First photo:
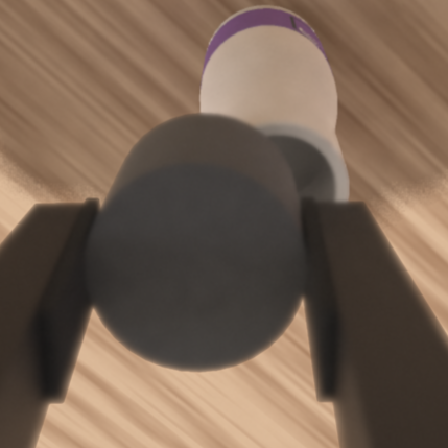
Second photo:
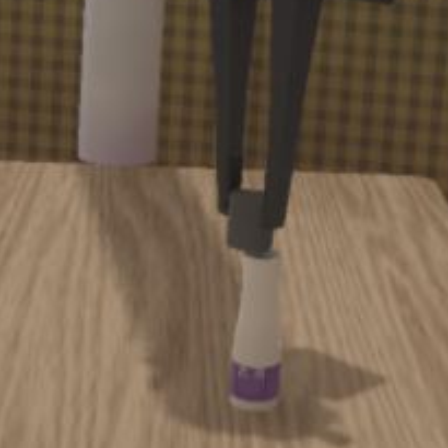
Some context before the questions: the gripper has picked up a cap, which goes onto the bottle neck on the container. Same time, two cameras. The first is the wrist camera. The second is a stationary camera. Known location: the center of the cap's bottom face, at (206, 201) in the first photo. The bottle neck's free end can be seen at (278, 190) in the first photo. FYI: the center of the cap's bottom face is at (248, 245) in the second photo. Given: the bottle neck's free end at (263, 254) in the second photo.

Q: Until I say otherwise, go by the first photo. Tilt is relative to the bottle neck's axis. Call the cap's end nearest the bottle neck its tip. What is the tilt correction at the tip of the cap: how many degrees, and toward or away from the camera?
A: 3° toward the camera

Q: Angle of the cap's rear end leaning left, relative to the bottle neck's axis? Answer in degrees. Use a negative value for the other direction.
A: 1

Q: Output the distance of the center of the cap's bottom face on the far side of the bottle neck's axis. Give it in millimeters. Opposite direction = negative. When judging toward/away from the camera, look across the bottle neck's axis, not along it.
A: 1

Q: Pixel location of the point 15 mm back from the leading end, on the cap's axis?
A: (199, 244)

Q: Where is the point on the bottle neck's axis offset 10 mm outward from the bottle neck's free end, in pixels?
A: (281, 222)

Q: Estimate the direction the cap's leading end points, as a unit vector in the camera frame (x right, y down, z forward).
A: [0.01, -0.30, 0.95]

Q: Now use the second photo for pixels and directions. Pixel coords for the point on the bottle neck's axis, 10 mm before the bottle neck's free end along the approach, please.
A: (264, 231)

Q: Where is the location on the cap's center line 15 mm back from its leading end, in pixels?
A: (252, 211)

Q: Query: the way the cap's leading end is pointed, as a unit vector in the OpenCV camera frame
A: [-0.10, 0.99, 0.12]

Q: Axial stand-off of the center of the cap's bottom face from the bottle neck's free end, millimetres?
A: 2 mm

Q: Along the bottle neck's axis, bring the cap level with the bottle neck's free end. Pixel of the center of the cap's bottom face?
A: (248, 249)

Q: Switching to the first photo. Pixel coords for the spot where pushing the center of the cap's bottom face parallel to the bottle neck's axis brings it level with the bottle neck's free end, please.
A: (206, 196)
